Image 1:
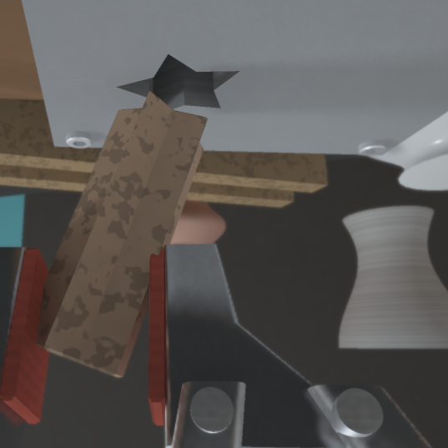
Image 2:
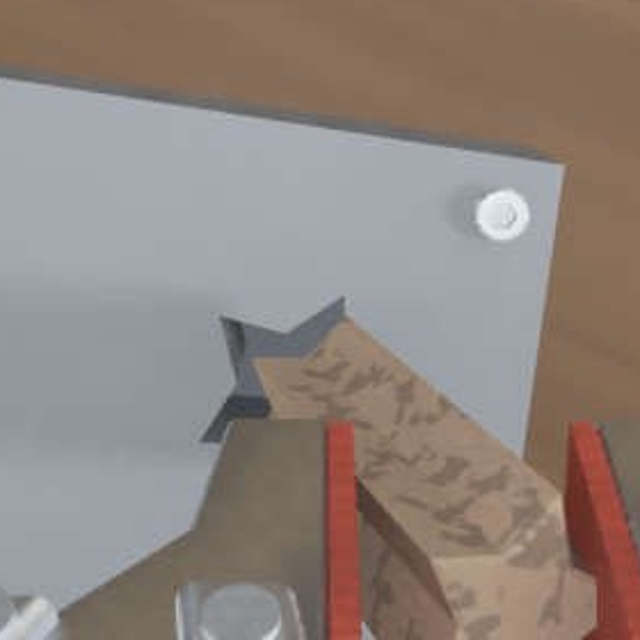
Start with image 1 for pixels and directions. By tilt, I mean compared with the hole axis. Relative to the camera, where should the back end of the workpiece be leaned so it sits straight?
Away from the camera
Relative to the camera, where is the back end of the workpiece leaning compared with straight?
Toward the camera
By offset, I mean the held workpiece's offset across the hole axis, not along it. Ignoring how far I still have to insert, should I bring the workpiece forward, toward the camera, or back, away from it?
I should bring it forward.
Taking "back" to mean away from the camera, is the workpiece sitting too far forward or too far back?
too far back
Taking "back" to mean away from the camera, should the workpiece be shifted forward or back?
forward
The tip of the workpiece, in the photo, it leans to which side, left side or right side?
right
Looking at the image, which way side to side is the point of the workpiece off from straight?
Right
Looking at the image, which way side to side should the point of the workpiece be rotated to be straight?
Left
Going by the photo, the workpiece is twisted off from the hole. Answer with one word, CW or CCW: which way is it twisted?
CCW
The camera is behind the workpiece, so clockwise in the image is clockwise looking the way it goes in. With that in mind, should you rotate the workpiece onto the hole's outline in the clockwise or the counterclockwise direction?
Rotate it in the clockwise direction.
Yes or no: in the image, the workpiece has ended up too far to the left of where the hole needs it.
Yes
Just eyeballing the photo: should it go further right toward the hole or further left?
It should go further right.
